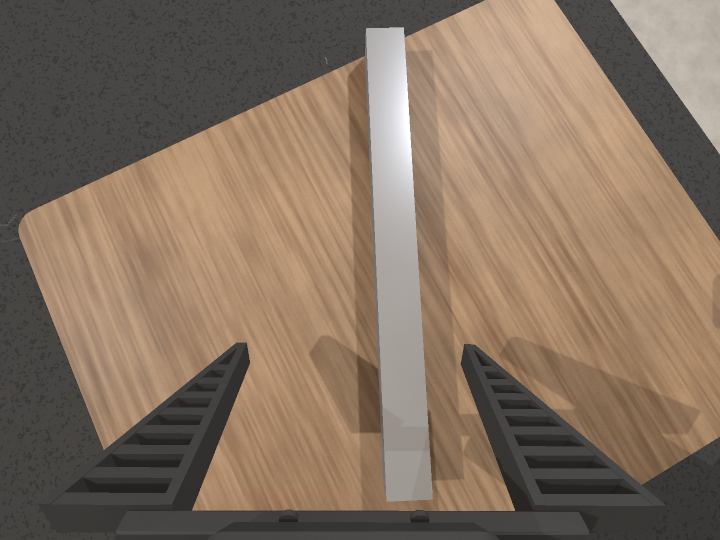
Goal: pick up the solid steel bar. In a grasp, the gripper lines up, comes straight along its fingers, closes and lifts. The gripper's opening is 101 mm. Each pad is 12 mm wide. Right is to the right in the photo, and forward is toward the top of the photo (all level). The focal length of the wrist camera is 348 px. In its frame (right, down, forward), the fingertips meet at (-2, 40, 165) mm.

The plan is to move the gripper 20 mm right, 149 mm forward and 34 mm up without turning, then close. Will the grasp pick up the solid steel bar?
No

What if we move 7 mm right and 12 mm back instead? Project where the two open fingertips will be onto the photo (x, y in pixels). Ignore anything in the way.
(263, 379) and (479, 380)

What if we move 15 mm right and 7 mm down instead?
(282, 352) and (487, 353)

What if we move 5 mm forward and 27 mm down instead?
(264, 339) and (447, 341)

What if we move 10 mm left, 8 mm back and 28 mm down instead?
(244, 363) and (428, 364)
